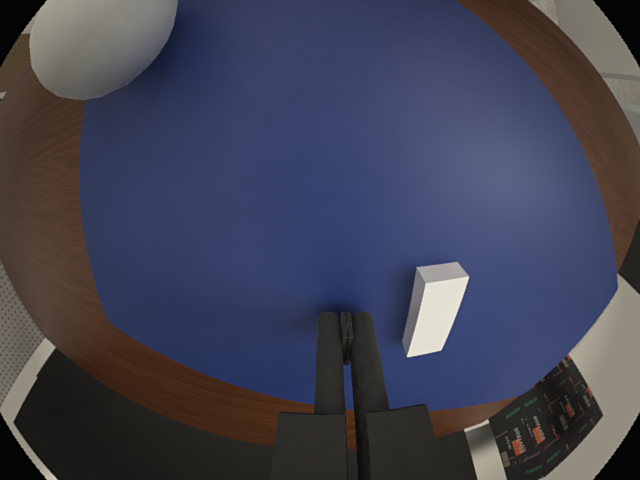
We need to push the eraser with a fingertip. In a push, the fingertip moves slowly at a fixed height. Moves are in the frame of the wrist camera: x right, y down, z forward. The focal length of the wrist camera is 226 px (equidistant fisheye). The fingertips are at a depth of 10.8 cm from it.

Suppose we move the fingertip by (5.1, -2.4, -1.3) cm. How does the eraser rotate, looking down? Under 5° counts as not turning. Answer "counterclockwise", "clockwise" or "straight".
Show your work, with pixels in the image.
The push goes from (344, 327) to (451, 282).
In the image, it goes mostly right.
The center of mass is at (431, 315).
The push's line passes above the center of mass.
Pushing right, above the center of mass, turns it clockwise.
Answer: clockwise

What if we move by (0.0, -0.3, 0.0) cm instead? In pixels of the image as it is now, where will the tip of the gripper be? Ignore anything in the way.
(344, 321)

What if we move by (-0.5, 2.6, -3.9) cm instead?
(338, 420)

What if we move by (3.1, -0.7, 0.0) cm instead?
(402, 311)

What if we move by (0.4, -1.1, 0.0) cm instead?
(353, 307)
